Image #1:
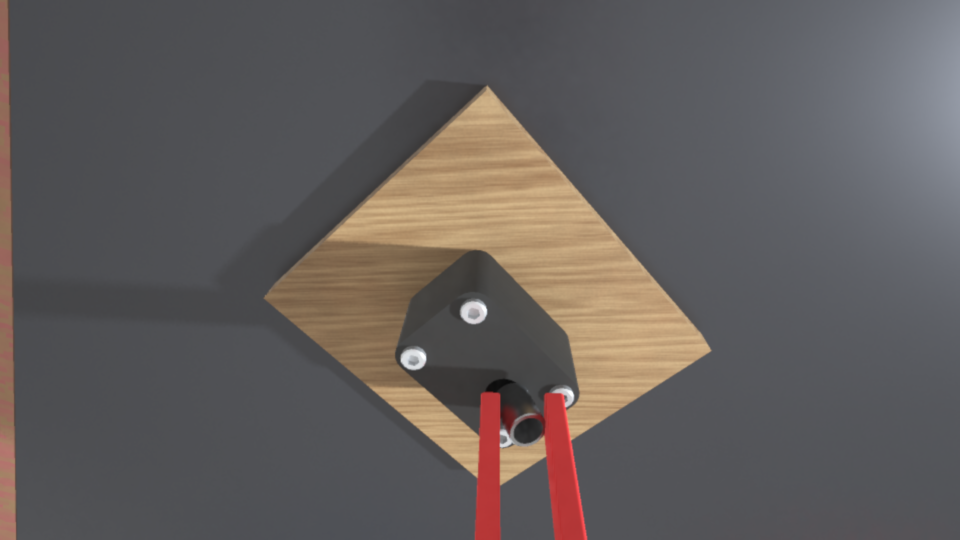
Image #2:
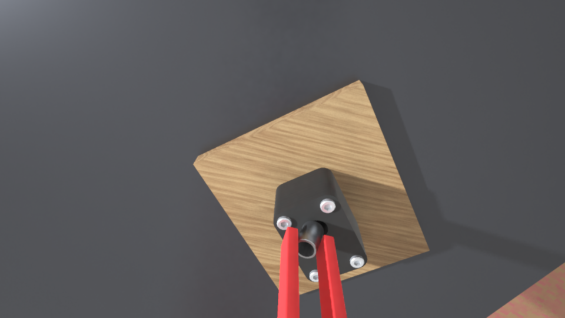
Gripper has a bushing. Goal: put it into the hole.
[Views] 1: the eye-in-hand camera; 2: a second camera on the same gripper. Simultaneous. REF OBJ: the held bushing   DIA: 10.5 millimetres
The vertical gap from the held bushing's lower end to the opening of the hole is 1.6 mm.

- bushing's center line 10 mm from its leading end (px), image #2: [307, 242]
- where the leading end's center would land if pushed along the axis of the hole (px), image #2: [312, 227]
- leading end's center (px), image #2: [313, 230]
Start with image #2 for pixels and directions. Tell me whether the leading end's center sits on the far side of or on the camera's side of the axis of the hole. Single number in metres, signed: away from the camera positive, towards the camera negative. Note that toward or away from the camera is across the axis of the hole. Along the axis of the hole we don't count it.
-0.0011
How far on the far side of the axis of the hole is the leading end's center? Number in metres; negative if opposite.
-0.0011
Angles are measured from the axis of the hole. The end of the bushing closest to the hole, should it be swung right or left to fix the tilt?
It should be swung left.
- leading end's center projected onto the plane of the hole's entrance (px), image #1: [511, 395]
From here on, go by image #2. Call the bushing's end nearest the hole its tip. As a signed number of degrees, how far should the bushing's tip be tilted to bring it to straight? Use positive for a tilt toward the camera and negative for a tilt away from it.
+3°
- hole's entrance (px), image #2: [316, 229]
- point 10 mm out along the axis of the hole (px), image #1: [504, 417]
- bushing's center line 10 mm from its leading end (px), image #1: [522, 420]
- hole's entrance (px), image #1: [503, 394]
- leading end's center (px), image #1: [511, 399]
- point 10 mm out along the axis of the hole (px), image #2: [318, 243]
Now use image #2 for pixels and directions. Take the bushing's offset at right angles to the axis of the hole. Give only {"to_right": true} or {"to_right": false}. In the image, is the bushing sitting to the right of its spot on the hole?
{"to_right": false}
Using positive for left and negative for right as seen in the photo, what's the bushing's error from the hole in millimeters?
+1.8 mm
